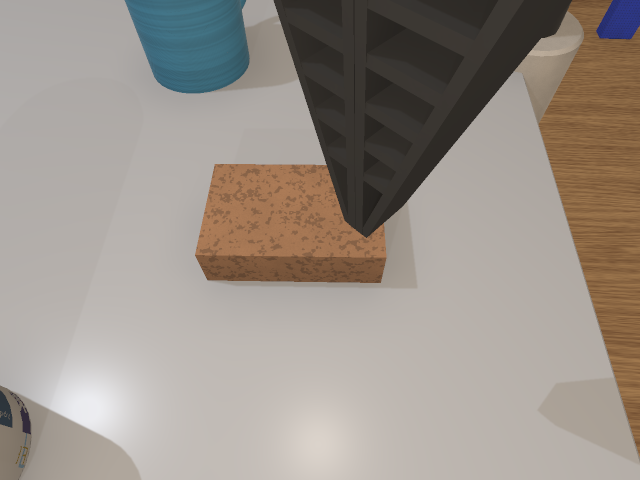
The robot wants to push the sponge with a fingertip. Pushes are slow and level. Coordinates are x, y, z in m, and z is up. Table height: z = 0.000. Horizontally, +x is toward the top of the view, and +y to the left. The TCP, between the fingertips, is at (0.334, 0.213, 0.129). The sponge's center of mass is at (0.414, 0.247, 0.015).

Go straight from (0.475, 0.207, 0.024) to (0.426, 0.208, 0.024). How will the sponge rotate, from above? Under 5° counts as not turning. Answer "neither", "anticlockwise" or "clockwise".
clockwise
